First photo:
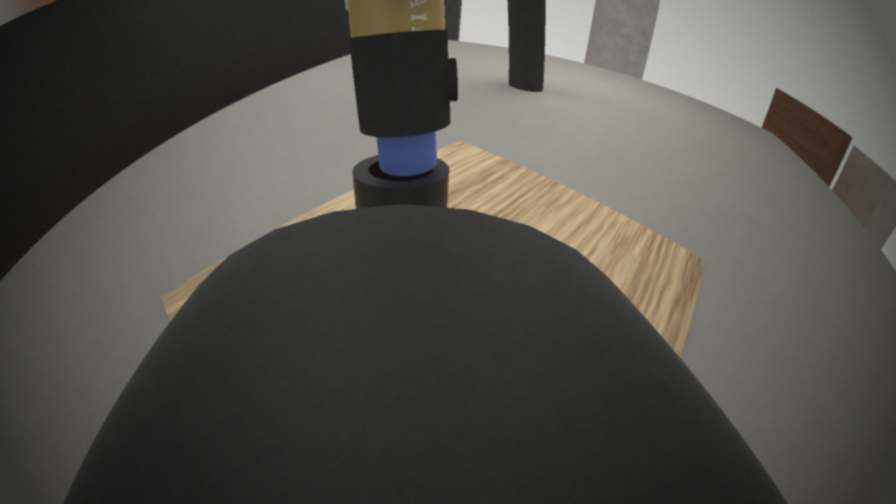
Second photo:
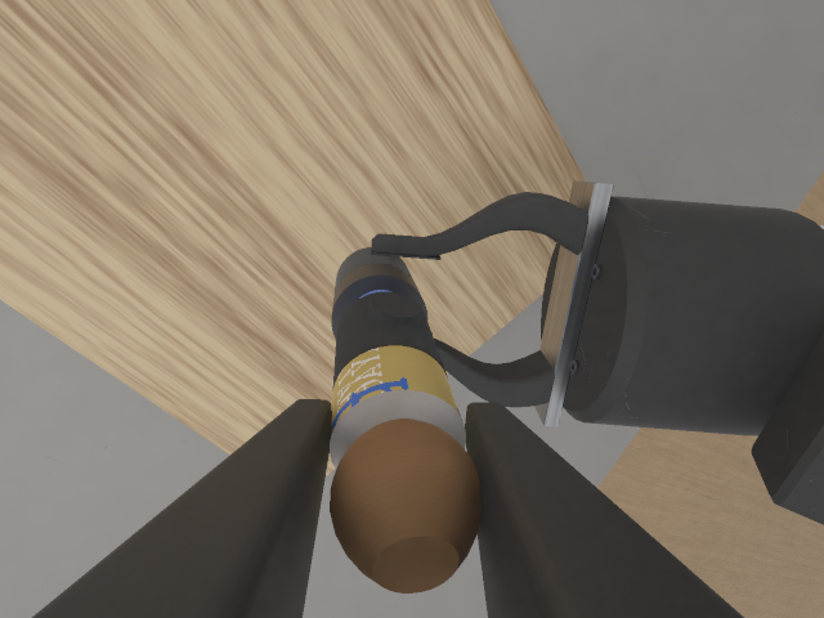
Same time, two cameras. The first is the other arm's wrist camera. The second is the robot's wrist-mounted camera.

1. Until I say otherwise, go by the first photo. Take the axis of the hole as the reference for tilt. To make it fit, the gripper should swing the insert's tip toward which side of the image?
Left
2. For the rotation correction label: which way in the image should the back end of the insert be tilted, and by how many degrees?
Right, 5°
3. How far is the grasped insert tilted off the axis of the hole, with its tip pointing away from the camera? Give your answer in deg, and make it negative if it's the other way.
0
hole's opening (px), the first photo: (400, 167)
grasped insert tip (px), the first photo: (408, 165)
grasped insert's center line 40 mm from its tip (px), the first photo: (397, 30)
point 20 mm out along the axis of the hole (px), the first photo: (400, 103)
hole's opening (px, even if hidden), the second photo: (380, 321)
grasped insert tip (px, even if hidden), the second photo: (380, 315)
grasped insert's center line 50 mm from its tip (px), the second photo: (396, 429)
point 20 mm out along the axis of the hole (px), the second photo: (385, 350)
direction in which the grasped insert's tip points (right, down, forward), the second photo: [-0.11, -0.43, 0.90]
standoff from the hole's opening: 0.001 m
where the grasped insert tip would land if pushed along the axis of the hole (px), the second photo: (380, 314)
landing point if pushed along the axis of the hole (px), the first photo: (408, 167)
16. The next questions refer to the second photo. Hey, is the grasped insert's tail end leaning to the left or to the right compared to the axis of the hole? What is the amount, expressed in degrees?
left, 1°
